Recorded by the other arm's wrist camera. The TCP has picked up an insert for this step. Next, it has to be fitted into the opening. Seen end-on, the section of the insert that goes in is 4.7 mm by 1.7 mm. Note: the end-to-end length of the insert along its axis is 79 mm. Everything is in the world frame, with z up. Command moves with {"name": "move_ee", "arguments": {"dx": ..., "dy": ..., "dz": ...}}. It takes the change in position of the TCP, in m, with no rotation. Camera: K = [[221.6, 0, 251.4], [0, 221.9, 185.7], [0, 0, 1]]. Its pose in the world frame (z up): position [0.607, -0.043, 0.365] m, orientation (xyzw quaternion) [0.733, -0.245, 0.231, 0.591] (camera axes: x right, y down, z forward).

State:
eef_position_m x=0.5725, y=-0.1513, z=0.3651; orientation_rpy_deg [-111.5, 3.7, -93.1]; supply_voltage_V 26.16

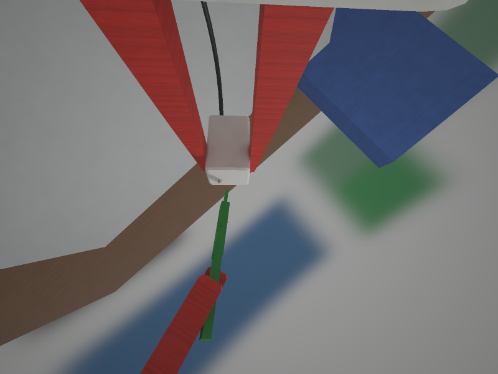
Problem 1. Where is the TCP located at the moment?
x=0.5725, y=-0.1513, z=0.3651
